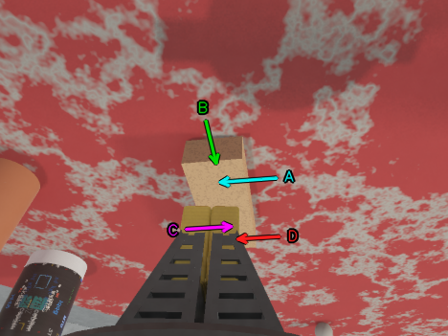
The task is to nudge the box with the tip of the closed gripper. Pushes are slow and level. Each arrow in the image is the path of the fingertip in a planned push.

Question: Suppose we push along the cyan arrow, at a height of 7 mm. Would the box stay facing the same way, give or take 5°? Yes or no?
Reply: No
